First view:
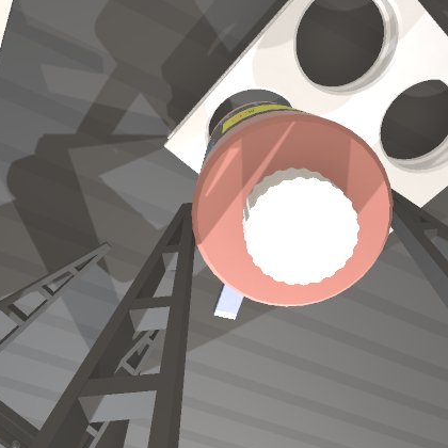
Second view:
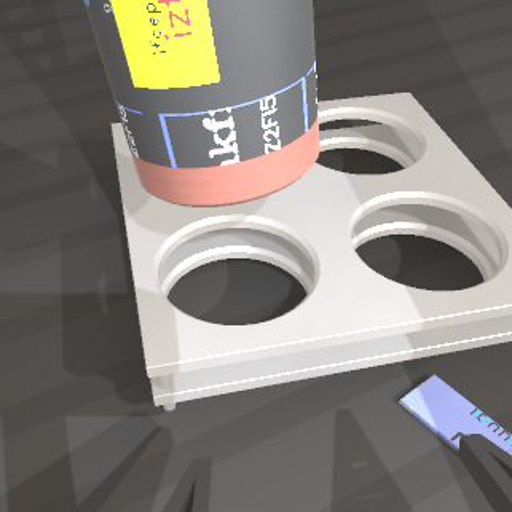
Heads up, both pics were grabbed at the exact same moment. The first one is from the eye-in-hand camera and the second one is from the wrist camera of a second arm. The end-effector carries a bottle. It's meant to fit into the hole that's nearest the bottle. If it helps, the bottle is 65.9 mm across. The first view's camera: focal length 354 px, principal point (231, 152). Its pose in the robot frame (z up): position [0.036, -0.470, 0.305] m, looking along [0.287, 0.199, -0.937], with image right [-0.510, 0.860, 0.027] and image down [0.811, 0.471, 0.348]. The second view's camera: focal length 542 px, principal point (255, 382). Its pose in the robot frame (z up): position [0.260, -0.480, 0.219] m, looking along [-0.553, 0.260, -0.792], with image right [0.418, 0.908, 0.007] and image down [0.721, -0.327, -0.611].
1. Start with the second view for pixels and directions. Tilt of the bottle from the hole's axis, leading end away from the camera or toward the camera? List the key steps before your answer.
Leading end at (229, 162)
30 mm back along its center line: (213, 72)
If it were straight, that would be at (226, 75)
The difference has a component of 4.0 px away from the camera
At about 1.38 px/mm, that's 4.0 / 1.38 = 2.9 mm
Its back end leans asin(2.9 / 30) = 6° that way, so its leading end points toward the camera
Answer: Toward

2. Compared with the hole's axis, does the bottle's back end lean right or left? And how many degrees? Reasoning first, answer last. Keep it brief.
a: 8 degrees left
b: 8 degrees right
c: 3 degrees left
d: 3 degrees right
Leading end at (229, 162)
30 mm back along its center line: (213, 72)
If it were straight, that would be at (226, 75)
The difference has a component of 12.9 px left
At about 3.11 px/mm, that's 12.9 / 3.11 = 4.1 mm
Its back end leans asin(4.1 / 30) = 8° that way, so its leading end points right
Answer: a
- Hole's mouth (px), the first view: (255, 137)
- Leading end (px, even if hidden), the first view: (262, 157)
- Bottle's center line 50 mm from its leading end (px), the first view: (273, 180)
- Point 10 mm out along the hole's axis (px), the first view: (256, 141)
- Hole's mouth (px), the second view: (236, 265)
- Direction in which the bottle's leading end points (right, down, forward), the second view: [0.14, 0.67, 0.73]
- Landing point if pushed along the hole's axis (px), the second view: (232, 263)
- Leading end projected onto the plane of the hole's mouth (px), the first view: (255, 134)
